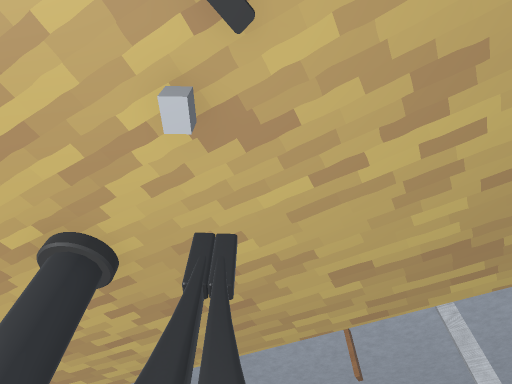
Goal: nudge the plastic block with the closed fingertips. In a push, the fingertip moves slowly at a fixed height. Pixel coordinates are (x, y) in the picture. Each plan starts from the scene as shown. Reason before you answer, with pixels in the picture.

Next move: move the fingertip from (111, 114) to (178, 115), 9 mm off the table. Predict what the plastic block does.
Center of mass: (178, 110)
Looking along the push, its line passes 7 mm right of the center of mass.
Pushing on the right turns it counterclockwise.
Answer: It slides, and turns counterclockwise by about 35° (seen from above).

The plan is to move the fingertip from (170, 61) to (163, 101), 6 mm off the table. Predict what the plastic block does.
Center of mass: (178, 110)
Looking along the push, its line passes 15 mm right of the center of mass.
Pushing on the right turns it counterclockwise.
Answer: It slides, and turns counterclockwise by about 30° (seen from above).

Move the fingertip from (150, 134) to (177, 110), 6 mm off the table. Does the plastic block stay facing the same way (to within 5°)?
Center of mass: (178, 110)
Looking along the push, its line passes 1 mm right of the center of mass.
The fingertip meets that side 40° from head-on, so it slides along it, and the force ends up right of the center of mass.
That turns it counterclockwise.
Answer: No
